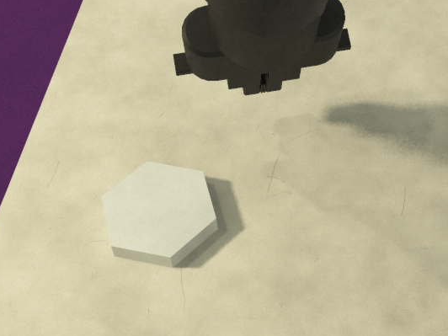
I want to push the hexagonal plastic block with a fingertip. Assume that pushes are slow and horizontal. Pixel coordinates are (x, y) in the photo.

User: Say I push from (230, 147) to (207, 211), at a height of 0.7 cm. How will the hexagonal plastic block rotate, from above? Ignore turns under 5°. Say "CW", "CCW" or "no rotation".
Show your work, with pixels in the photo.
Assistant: In the photo, it goes mostly down.
The center of mass is at (159, 212).
The push's line passes right of the center of mass.
Pushing down, right of the center of mass, turns it clockwise.
Answer: CW
